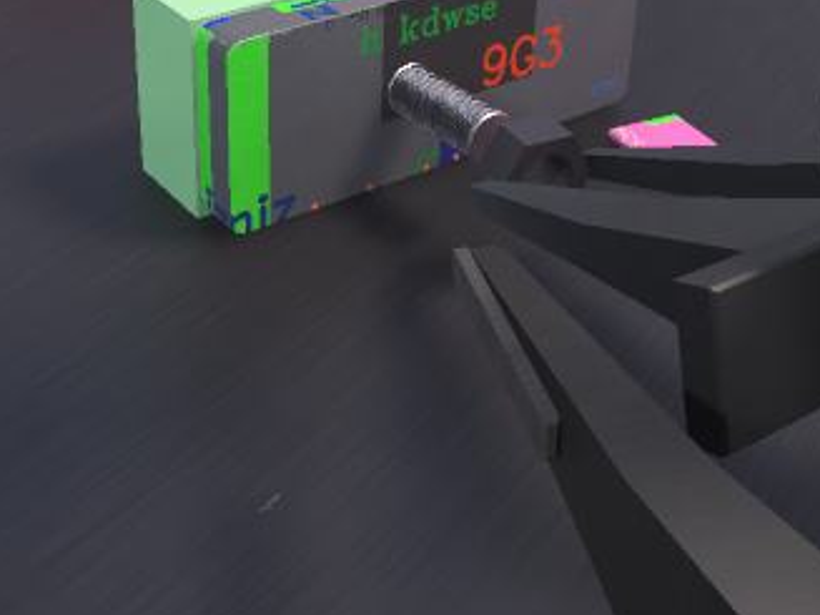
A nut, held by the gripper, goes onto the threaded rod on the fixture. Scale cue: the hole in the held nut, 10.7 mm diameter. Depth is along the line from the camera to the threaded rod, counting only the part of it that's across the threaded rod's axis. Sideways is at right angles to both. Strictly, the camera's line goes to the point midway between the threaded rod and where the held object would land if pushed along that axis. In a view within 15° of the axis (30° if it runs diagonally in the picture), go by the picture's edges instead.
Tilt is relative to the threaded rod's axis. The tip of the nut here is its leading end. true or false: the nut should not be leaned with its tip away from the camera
true
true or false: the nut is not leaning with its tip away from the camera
false
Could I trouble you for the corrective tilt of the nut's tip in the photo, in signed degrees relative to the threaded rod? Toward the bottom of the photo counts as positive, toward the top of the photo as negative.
+7°
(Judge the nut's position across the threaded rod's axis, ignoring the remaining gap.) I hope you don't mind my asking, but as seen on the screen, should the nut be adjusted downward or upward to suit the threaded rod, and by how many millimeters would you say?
Upward, 0.7 mm
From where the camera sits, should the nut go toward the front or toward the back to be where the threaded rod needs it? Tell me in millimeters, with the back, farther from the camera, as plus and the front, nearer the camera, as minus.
-1.6 mm
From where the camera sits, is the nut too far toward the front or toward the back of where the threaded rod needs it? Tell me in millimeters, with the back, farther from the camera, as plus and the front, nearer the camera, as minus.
+1.6 mm
